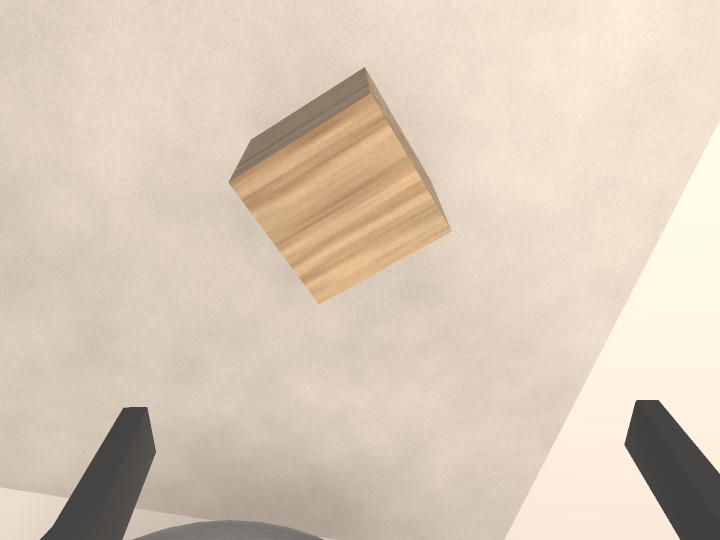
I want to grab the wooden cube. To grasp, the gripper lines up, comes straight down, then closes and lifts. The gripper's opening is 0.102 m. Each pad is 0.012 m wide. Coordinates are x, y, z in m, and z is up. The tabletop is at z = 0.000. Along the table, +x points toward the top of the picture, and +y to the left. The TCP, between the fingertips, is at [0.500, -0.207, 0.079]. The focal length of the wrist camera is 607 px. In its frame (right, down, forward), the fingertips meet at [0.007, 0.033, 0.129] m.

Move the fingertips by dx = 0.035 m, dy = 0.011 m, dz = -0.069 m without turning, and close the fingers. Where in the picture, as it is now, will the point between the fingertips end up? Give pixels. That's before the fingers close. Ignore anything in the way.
[340, 169]

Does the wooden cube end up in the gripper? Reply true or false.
true

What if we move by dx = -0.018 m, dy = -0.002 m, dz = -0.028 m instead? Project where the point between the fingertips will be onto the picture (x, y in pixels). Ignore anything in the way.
[391, 408]

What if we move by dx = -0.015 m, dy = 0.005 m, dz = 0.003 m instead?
[371, 488]

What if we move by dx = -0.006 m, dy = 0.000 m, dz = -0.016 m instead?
[387, 401]

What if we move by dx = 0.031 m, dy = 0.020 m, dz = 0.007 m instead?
[290, 318]
